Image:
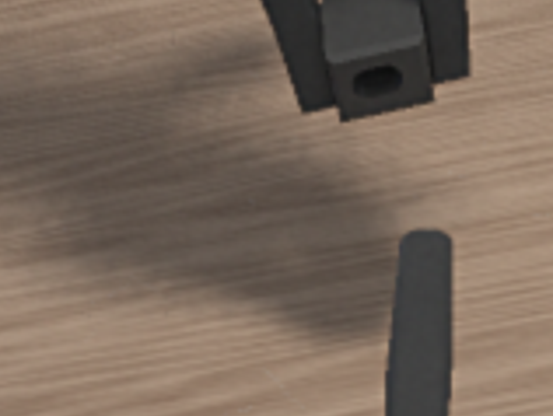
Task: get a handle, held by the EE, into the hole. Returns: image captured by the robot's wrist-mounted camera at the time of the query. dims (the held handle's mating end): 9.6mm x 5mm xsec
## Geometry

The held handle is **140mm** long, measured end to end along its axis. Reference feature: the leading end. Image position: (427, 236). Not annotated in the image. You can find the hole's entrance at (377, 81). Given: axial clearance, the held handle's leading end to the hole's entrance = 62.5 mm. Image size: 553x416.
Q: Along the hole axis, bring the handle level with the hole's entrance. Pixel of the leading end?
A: (401, 77)
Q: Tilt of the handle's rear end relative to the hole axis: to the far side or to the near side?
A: Near side
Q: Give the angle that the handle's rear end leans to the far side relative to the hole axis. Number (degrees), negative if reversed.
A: -13
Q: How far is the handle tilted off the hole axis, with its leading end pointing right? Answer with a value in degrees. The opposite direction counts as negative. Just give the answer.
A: 5
